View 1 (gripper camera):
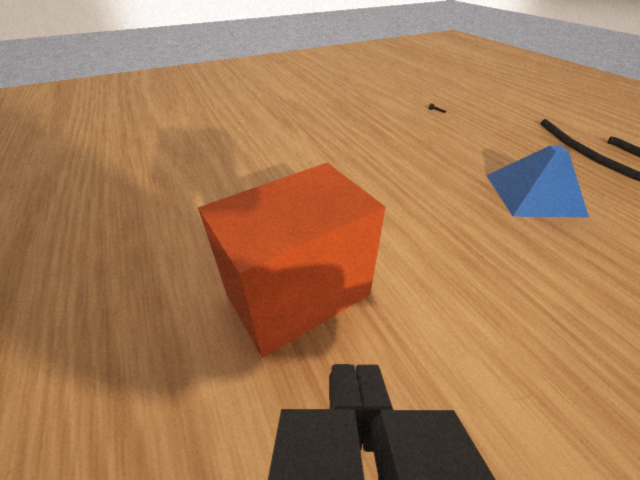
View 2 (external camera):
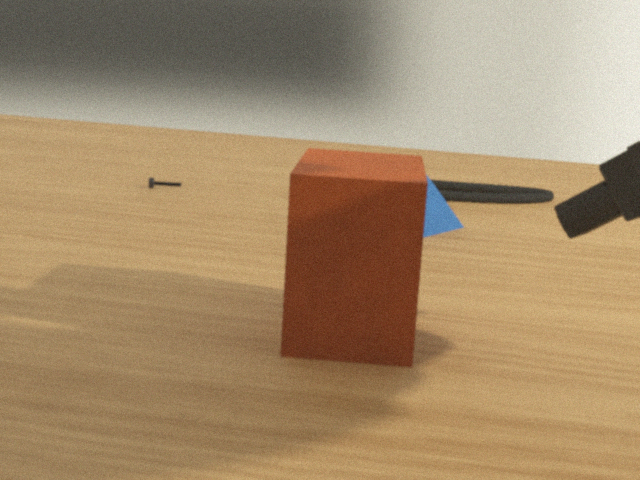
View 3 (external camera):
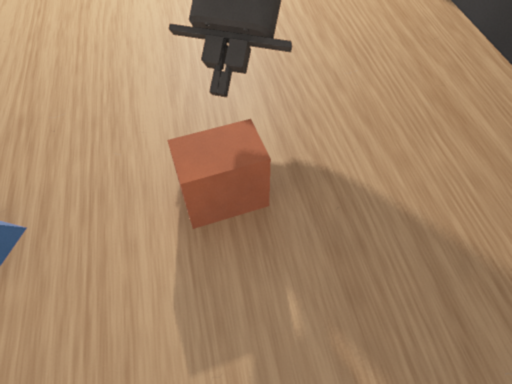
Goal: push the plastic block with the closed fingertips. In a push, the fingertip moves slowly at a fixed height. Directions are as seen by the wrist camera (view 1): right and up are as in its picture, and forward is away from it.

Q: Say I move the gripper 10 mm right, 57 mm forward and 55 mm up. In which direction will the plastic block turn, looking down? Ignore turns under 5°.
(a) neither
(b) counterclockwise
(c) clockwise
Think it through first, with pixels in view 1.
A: The push goes from [355, 382] to [362, 215].
In view 1, it goes mostly up.
The center of mass is at [295, 256]. Projected to the push's height, it's at [293, 226].
The push's line passes right of the center of mass.
Pushing up, right of the center of mass, turns it counterclockwise.
Answer: b

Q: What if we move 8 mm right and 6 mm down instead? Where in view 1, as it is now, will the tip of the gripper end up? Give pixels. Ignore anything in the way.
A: [383, 403]

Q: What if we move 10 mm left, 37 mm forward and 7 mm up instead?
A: [322, 325]

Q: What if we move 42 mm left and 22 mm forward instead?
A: [233, 355]

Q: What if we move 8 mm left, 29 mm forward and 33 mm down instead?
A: [326, 433]

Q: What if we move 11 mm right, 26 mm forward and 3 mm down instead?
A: [376, 361]
